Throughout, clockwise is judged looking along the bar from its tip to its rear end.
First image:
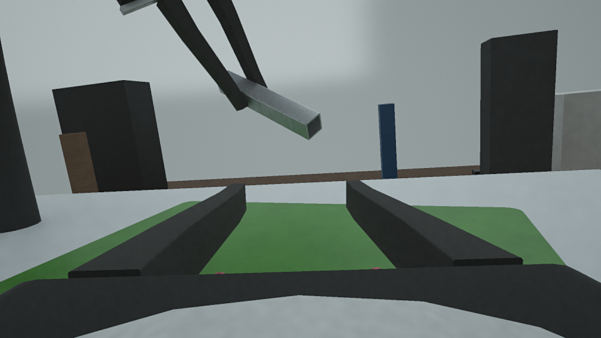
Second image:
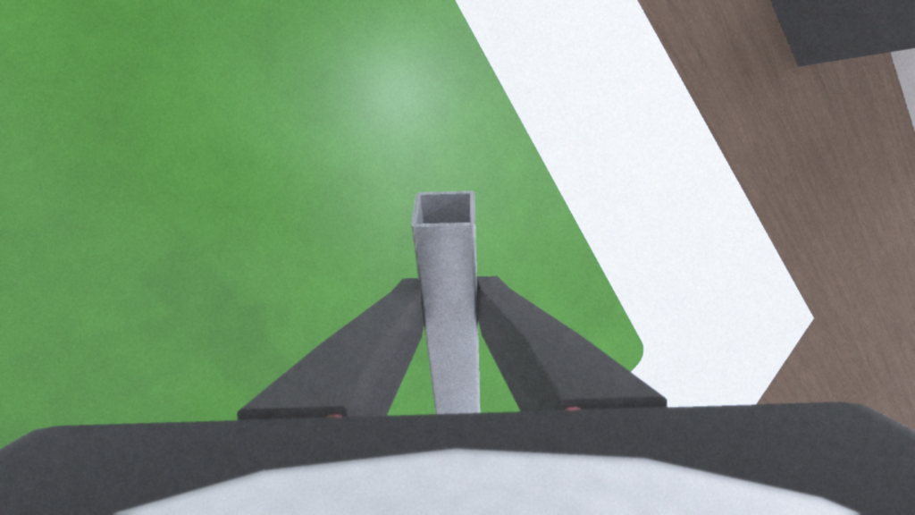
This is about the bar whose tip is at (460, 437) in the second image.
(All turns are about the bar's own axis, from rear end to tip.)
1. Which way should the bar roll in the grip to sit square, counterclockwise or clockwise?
Clockwise
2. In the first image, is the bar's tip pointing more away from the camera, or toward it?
Toward
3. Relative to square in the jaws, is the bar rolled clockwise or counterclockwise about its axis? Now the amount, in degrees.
3° counterclockwise
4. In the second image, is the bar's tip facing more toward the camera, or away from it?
Away
